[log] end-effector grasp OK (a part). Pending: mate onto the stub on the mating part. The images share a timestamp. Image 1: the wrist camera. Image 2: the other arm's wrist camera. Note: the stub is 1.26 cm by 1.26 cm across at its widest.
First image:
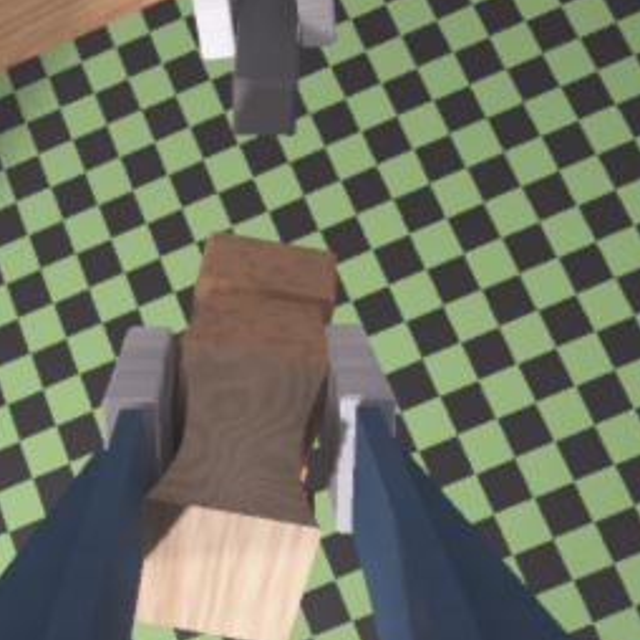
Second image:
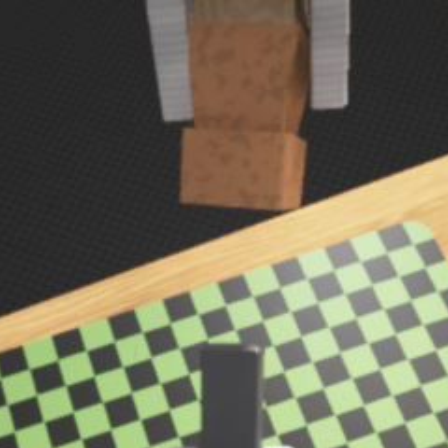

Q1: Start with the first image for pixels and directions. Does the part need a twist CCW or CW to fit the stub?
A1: It needs a 7° twist CCW.

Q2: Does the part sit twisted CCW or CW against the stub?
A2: It sits twisted 7° CW.

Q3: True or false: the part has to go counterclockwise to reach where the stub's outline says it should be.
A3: True.

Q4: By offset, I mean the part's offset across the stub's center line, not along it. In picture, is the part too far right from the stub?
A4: Yes

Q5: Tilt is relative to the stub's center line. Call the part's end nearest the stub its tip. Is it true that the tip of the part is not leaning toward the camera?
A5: Yes

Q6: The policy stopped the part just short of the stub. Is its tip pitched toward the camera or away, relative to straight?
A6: Its tip is pitched away from the camera.

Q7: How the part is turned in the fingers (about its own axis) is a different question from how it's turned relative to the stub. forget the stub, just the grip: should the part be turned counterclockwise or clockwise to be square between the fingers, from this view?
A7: counterclockwise

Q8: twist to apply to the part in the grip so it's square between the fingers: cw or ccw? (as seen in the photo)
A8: ccw

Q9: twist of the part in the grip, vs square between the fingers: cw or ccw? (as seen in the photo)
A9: cw

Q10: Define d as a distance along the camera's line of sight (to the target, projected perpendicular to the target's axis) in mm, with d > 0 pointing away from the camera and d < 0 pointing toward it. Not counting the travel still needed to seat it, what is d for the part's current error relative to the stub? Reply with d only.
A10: 18.7

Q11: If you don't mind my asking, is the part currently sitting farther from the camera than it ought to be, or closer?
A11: farther

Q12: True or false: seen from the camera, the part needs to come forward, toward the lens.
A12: True

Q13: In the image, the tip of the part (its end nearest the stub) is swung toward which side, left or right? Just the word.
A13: right

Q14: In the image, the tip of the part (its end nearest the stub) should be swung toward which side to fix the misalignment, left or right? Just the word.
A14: left

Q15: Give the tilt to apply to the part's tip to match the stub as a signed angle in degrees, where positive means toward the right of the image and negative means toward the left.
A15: -4°
